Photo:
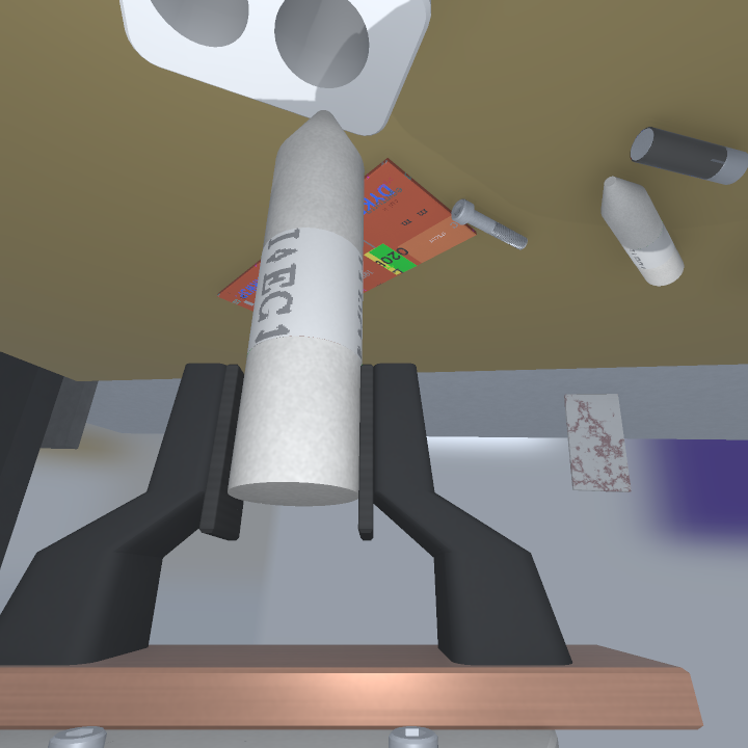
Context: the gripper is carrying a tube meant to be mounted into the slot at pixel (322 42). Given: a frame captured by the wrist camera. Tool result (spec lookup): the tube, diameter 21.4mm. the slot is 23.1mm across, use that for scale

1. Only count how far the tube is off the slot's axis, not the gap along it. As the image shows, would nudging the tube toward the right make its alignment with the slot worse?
Yes

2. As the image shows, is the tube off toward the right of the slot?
Yes

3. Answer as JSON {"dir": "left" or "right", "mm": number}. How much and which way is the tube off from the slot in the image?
{"dir": "right", "mm": 3.3}

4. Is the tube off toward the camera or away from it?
away

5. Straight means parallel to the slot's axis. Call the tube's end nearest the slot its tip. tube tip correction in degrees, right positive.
2.0

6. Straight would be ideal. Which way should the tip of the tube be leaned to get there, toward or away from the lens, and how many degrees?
Toward the lens, 6.5°

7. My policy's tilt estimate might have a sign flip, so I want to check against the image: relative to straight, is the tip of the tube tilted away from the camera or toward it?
The tip is tilted away from the camera.

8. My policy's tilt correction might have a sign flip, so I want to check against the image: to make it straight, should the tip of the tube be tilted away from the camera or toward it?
The tip should be tilted toward the camera.
